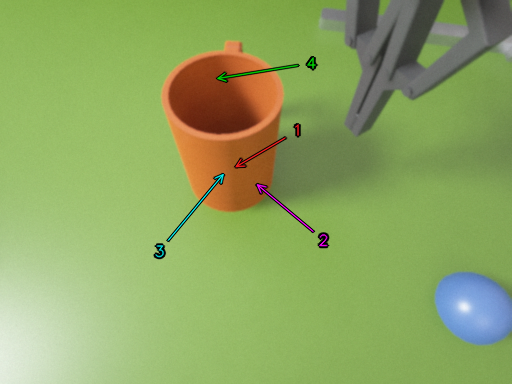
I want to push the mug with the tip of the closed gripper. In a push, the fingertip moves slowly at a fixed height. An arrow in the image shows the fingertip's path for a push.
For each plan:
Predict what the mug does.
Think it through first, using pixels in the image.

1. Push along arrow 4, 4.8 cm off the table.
Center of mass: [229, 138]
Path: [298, 65] to [217, 78]
Looking along the push, its line passes 5.5 cm right of the center of mass.
Pushing on the right turns it counterclockwise.
Answer: It slides, and turns counterclockwise by about 25° (seen from above).
